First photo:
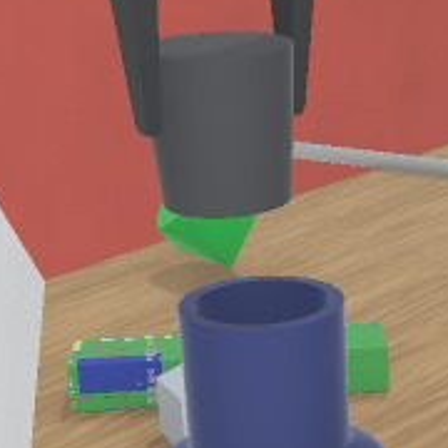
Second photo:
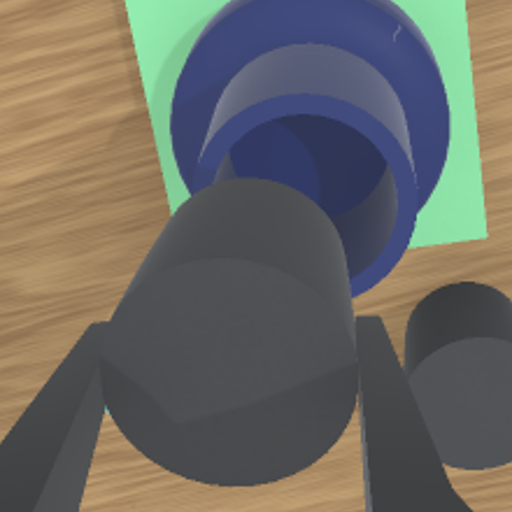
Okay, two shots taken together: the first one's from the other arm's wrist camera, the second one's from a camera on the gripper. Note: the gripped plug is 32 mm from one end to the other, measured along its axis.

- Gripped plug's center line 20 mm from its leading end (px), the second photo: (238, 331)
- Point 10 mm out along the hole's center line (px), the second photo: (302, 228)
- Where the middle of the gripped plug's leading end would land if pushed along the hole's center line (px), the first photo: (235, 308)
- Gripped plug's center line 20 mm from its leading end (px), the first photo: (220, 104)

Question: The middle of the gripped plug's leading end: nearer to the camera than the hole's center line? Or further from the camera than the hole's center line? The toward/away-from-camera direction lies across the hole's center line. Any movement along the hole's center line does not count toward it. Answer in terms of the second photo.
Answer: Further
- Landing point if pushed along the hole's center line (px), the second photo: (261, 207)
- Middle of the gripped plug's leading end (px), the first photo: (227, 199)

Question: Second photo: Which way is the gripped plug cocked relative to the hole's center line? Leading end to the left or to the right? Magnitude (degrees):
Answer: 1° right
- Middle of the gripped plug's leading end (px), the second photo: (251, 267)
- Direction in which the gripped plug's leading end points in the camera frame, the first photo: [0.02, 0.93, 0.37]
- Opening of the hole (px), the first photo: (261, 301)
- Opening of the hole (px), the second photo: (304, 205)
